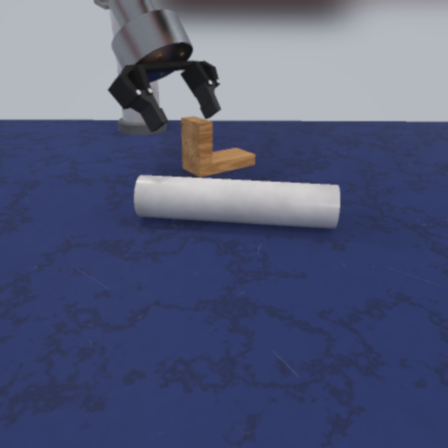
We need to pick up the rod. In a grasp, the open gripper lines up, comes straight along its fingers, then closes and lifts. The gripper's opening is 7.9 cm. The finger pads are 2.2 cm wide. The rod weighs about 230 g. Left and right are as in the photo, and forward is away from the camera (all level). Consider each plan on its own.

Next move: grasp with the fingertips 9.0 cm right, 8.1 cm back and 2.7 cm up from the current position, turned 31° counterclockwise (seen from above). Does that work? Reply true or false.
false

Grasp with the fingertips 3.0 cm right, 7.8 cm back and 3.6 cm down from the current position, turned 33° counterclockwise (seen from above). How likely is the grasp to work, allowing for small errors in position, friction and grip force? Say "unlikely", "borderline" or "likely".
unlikely

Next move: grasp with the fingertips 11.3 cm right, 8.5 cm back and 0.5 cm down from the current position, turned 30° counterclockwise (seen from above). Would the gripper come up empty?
Yes

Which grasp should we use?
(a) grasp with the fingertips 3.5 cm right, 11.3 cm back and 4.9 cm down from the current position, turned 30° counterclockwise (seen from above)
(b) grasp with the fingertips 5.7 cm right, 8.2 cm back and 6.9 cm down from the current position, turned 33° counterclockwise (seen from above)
(b)

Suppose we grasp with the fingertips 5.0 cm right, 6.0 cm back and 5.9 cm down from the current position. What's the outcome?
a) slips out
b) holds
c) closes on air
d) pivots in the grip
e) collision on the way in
e

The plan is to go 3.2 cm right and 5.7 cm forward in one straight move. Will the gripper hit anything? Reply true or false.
false

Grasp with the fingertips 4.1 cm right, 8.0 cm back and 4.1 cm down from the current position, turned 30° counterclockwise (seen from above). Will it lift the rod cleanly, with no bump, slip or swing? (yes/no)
no

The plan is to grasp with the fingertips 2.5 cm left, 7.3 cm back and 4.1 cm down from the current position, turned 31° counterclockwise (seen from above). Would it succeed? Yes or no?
No

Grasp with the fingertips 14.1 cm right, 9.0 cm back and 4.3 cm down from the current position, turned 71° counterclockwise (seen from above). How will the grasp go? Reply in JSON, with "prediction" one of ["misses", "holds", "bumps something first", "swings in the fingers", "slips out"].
{"prediction": "slips out"}

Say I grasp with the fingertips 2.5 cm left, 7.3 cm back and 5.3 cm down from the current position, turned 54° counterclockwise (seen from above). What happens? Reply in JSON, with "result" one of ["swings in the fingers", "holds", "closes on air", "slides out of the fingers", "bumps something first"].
{"result": "swings in the fingers"}

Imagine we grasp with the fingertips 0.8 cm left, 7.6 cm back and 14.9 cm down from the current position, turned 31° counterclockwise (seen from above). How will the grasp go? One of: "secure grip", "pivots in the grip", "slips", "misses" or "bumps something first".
bumps something first
